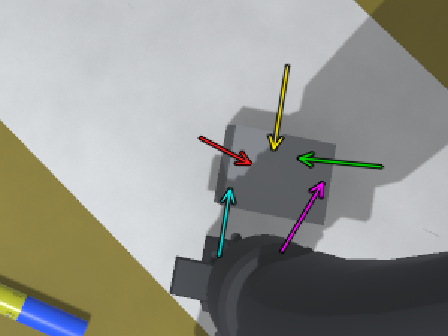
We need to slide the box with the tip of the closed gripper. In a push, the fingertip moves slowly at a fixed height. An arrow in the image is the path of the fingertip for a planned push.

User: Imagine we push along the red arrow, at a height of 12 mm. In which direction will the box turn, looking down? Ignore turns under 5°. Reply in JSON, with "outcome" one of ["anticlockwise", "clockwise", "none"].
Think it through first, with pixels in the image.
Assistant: The push goes from [200, 138] to [249, 163].
In the image, it goes mostly right.
The center of mass is at [273, 173].
The push's line passes through the center of mass.
Pushing right, through the center of mass, slides it with almost no turn.
Answer: {"outcome": "none"}
